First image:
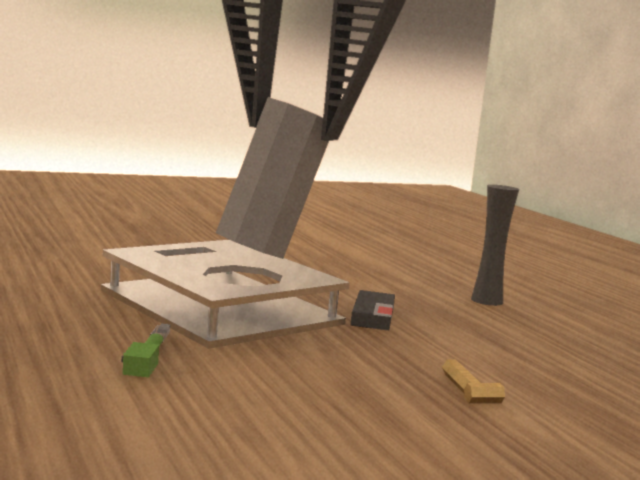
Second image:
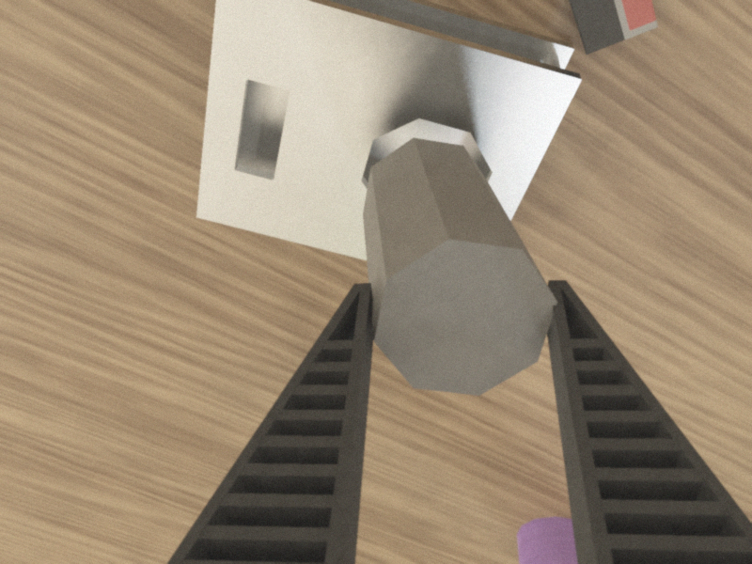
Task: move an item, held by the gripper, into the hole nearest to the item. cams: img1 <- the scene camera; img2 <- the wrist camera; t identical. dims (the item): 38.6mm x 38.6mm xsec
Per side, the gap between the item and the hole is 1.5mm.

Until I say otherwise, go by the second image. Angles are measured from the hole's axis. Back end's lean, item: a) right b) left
a

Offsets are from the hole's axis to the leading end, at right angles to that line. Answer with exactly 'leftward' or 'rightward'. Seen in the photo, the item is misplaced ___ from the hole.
rightward

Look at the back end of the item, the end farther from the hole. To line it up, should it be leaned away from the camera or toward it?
Away

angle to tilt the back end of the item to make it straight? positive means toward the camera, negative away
-16°

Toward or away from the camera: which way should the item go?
Away from the camera
